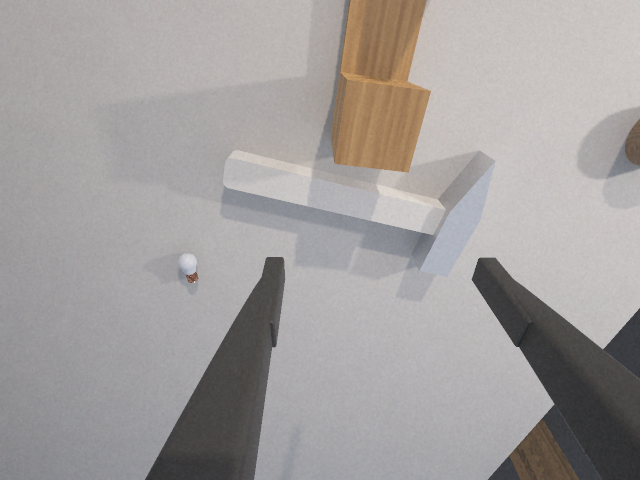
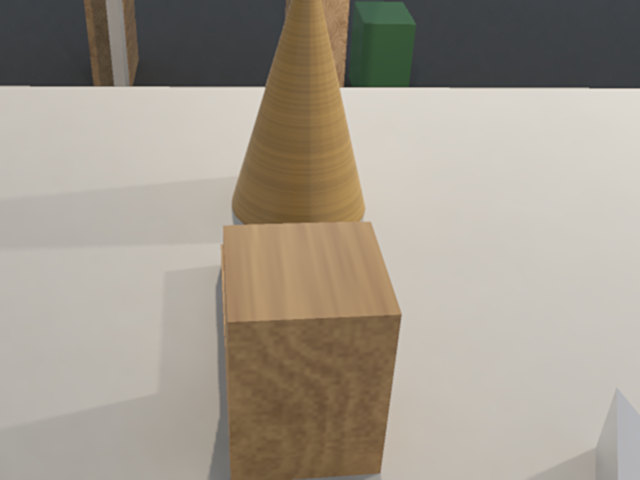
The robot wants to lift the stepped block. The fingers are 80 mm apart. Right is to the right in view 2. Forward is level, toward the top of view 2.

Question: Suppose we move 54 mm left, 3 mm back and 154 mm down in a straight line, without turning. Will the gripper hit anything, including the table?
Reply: Yes.
